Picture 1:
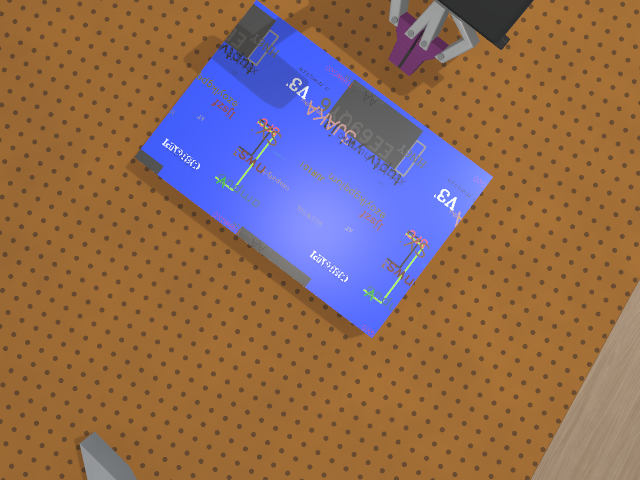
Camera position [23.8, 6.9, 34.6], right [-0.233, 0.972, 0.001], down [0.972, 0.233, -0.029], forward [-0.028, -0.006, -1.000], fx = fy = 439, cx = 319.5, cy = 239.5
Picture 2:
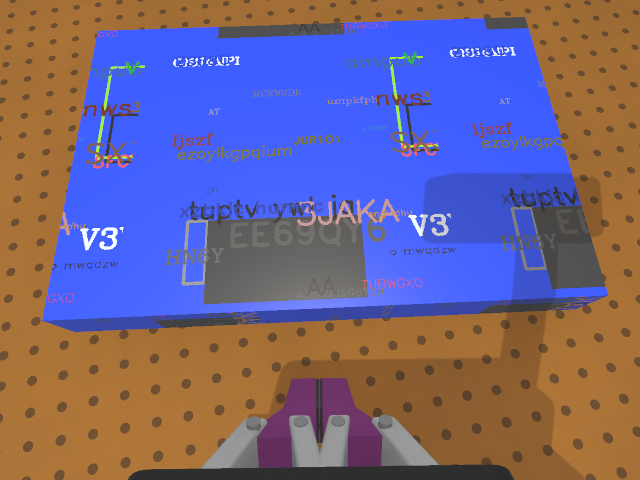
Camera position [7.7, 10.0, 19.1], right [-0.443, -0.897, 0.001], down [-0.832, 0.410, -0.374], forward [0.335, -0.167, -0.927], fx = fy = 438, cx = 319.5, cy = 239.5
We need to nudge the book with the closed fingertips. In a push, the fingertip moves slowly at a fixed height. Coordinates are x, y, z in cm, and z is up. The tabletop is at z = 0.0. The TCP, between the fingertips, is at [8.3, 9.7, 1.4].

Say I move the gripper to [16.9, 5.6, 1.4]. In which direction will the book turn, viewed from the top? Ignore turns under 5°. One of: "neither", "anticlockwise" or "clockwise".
neither
